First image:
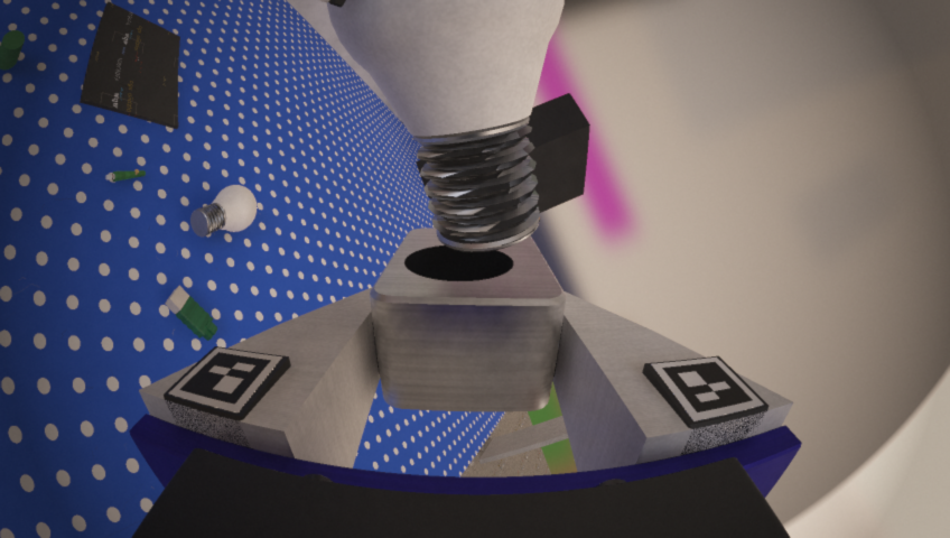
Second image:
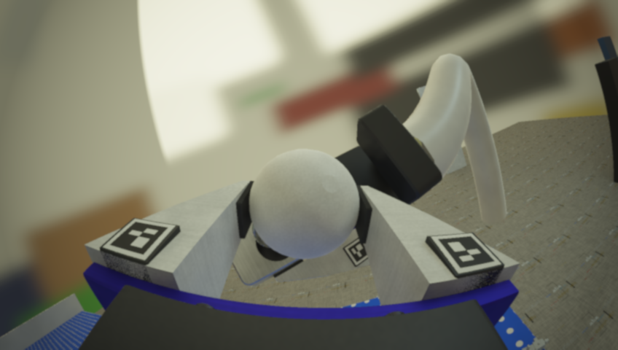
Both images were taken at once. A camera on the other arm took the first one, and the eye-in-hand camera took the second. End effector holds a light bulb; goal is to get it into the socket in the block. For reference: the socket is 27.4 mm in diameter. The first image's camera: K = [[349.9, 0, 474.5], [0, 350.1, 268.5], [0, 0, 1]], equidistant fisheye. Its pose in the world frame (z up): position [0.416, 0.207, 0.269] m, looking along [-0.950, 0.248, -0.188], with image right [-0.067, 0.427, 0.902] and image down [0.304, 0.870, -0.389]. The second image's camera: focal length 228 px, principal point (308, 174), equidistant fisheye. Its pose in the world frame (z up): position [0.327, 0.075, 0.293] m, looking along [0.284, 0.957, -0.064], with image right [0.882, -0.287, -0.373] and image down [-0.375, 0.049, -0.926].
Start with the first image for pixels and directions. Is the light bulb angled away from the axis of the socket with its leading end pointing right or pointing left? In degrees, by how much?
Right, 11 degrees

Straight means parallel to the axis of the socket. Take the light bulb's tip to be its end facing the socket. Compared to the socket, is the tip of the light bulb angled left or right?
Right.

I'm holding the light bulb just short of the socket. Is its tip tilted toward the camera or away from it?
Away from the camera.

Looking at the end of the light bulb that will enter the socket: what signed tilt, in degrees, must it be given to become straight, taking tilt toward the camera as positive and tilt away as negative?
13°

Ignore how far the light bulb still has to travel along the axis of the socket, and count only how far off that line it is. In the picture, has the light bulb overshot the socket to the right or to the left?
It has overshot to the right.

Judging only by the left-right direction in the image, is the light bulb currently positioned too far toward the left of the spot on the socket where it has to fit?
No

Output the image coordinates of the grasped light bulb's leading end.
(488, 226)

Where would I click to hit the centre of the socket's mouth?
(459, 260)

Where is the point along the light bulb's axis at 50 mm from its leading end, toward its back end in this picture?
(450, 11)

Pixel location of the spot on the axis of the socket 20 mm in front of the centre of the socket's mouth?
(460, 180)

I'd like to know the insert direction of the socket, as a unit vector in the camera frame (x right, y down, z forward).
[-0.03, 0.94, 0.35]

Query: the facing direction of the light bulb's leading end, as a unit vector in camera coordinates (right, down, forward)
[0.16, 0.82, 0.55]

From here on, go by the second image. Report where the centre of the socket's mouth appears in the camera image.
(275, 241)

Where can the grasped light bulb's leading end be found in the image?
(270, 229)

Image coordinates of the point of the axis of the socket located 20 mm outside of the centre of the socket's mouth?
(275, 234)

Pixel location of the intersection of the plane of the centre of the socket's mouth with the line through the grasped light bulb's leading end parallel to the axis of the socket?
(271, 232)

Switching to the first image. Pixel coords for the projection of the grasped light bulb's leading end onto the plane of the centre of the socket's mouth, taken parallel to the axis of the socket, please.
(486, 261)

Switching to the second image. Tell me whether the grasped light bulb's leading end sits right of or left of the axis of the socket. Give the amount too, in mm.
Left, 3 mm

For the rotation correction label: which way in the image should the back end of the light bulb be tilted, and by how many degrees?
Left, 17°

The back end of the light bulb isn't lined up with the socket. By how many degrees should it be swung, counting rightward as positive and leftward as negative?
-17°
